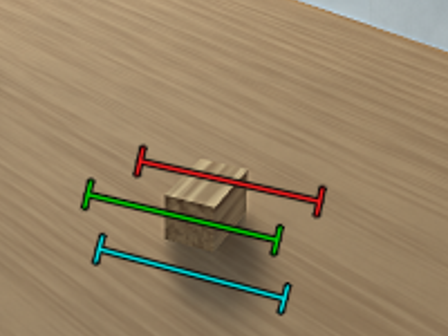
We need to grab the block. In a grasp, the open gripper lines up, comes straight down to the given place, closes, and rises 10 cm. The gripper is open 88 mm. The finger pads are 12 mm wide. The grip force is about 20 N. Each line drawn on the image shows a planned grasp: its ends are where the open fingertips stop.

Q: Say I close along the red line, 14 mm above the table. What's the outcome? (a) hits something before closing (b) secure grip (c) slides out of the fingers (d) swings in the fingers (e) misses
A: b
